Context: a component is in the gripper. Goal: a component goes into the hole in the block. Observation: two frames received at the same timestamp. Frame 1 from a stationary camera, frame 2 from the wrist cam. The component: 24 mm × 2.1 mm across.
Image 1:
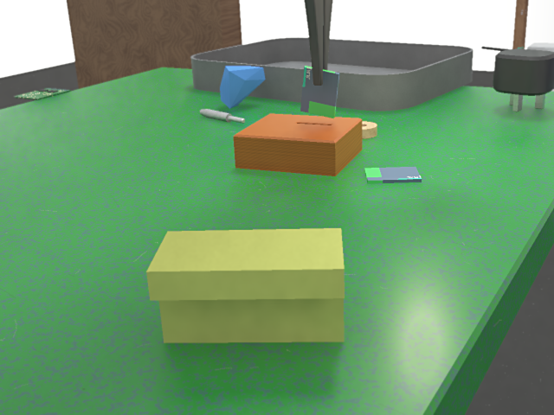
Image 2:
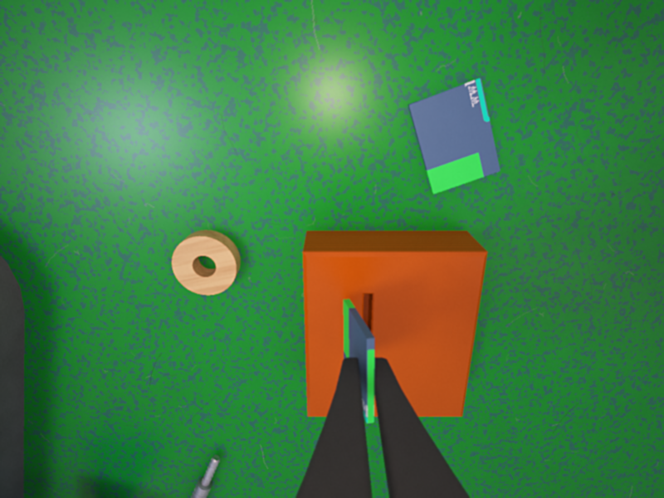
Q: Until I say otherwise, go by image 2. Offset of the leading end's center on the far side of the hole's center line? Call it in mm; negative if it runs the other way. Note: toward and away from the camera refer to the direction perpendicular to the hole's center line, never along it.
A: -1.1

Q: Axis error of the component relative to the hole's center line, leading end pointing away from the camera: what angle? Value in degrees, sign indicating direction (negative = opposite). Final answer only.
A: 9

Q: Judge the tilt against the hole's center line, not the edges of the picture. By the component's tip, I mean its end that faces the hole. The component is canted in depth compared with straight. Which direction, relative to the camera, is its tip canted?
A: Away from the camera
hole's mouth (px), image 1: [313, 123]
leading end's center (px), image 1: [317, 114]
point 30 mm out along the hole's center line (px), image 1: [312, 78]
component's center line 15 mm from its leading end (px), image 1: [319, 93]
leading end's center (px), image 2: [346, 333]
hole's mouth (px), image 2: [367, 326]
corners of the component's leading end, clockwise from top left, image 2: [343, 299], [349, 298], [349, 365], [343, 366]
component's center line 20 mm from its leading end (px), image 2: [360, 360]
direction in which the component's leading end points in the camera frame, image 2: [-0.16, -0.19, 0.97]
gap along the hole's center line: 4.5 mm
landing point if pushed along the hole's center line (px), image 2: [346, 325]
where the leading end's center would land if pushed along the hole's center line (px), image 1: [317, 120]

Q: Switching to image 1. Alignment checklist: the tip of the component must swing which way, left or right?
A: right

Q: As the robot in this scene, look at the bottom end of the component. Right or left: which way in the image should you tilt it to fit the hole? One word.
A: right

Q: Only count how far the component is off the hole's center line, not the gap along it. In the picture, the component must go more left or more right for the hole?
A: More left

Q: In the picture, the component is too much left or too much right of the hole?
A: Too much right
